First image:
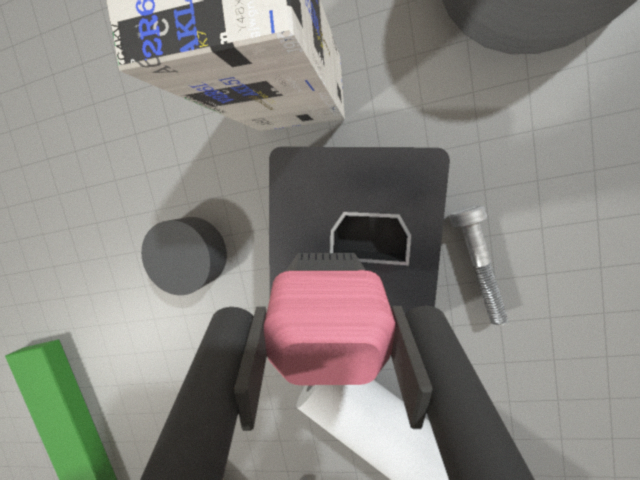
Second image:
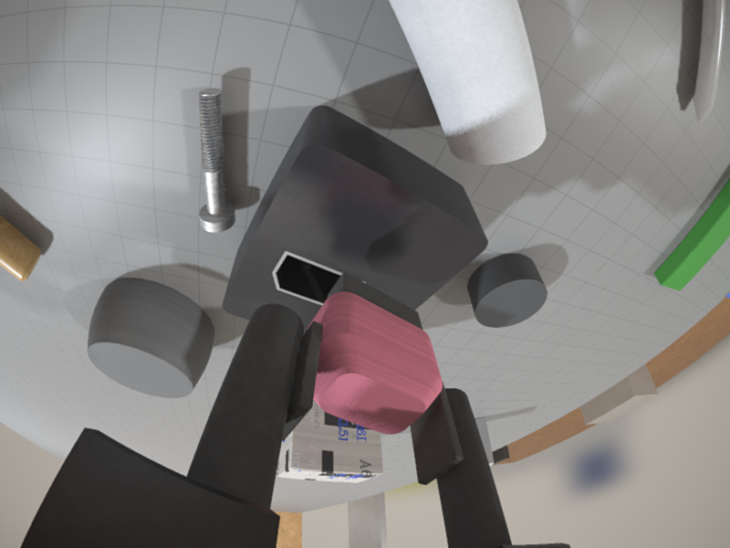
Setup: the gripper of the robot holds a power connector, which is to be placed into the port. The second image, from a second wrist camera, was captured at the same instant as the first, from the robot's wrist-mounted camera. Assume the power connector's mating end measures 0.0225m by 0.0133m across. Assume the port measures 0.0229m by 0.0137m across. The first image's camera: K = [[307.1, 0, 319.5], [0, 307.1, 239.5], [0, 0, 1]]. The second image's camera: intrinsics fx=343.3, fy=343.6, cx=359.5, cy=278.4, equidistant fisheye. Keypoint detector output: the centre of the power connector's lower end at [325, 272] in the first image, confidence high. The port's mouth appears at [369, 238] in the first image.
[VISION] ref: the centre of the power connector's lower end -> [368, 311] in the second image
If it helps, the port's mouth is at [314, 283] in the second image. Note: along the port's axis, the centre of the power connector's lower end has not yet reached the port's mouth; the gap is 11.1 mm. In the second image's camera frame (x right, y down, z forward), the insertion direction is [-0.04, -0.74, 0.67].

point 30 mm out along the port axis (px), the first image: [363, 261]
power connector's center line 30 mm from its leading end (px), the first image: [329, 354]
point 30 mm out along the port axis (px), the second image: [309, 381]
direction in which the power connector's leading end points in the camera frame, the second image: [-0.01, -0.46, 0.89]
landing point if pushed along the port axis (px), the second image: [366, 279]
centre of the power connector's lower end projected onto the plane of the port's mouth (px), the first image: [332, 263]
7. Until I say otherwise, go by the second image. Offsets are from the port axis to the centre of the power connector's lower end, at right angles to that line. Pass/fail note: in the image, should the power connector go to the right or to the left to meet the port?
To the left
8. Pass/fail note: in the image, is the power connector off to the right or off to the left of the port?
Off to the right
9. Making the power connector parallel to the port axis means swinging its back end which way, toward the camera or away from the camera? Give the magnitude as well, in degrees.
away, 20.7°
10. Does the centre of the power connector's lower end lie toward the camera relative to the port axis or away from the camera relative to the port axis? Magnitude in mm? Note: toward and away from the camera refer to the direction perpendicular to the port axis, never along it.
toward, 2 mm
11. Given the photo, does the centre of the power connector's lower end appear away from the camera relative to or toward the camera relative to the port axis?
toward
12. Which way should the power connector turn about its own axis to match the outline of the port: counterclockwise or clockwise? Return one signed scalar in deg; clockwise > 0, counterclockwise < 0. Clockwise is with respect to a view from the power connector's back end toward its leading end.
-0.2
